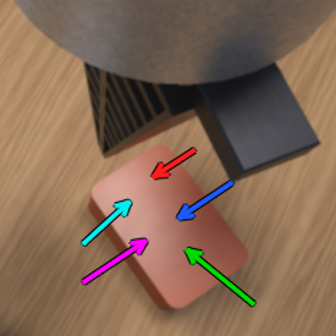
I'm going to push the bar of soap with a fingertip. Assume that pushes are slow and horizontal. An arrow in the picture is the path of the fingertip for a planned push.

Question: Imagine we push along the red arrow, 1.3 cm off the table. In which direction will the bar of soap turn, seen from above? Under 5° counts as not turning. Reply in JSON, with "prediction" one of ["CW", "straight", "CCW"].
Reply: {"prediction": "CCW"}
